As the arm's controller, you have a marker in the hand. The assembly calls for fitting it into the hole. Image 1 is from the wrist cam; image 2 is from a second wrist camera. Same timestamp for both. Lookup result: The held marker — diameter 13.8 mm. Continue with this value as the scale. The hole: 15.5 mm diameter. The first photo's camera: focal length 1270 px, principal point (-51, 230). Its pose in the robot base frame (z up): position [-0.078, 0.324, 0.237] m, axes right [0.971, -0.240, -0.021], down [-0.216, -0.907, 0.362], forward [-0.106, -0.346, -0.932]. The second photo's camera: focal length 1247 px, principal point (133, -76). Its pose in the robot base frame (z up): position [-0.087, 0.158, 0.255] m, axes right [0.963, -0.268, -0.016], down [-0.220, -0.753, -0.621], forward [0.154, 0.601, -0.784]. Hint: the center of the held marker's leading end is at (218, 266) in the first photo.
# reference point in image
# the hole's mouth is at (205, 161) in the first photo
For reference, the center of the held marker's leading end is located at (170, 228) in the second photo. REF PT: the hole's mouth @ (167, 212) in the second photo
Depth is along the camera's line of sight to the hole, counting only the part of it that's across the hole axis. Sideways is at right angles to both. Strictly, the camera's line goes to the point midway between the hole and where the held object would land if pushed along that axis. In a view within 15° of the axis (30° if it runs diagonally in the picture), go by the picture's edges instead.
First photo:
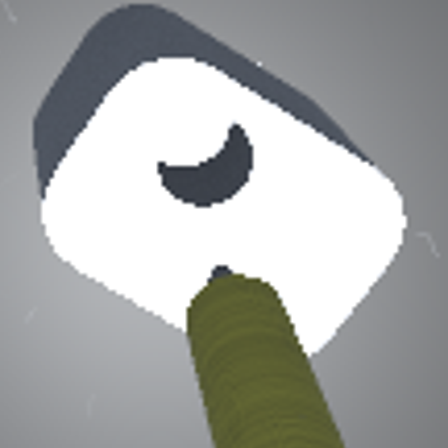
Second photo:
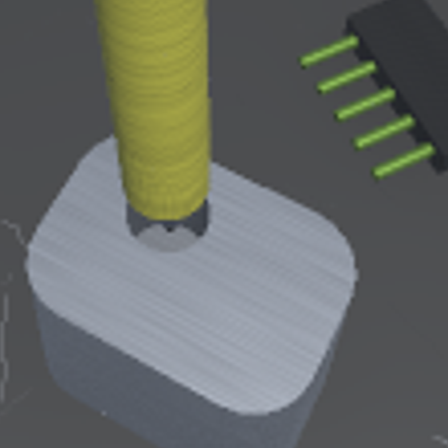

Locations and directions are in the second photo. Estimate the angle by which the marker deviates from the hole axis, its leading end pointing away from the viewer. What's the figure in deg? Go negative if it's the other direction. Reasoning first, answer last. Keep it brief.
If it were straight, the marker would be seen about 25° from end-on
It's seen about 24° from end-on
Its rear end leans 25 - 24 = 1° toward the viewer, so its leading end points away from the viewer
Answer: 1
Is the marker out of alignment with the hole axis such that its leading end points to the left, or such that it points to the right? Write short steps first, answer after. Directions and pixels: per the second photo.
Leading end at (170, 228)
50 mm back along its center line: (156, 73)
If it were straight, that would be at (173, 69)
The difference has a component of 16.2 px to the left
At about 7.41 px/mm, that's 16.2 / 7.41 = 2.2 mm
Its rear end leans asin(2.2 / 50) = 3° that way, so its leading end points to the right
Answer: Right
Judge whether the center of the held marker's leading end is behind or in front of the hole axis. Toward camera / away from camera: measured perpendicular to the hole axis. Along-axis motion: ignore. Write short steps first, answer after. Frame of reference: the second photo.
The second photo: leading end at (170, 228), hole at (167, 212)
The first photo: leading end at (218, 266), hole at (205, 161)
Let g be the gap along the axis, d the offset away from the second photo's camera, and s the offset to the right in the second photo
s ≈ 0.5 mm
In the second photo it looks -2.5 mm out along the axis: 0.43 g + 0.9 d = -2.5
In the first photo it looks 14.9 mm out along the axis: 0.35 g - 0.78 d + 0.52 s = 14.9
Solving: g = 17.3 mm, d = -11.0 mm
Answer: In front
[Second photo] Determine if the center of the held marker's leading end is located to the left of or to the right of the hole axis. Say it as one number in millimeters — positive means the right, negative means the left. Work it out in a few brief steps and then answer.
Leading end at (170, 228), hole at (167, 212)
Gap along the axis ≈ 17.2 mm
Pushed straight in, it lands at (169, 269)
Its miss has a component of 2.8 px to the right
Scale that way ≈ 5.56 px/mm
Offset = 2.8 / 5.56 = 0.5 mm
Answer: 0.5
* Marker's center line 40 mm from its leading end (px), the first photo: (261, 399)
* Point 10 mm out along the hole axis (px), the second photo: (168, 187)
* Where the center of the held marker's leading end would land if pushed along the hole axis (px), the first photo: (199, 225)
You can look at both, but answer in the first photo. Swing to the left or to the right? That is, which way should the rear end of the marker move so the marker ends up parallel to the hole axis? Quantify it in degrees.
Right, 3°
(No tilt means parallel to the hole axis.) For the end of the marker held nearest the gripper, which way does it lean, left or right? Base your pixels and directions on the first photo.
left
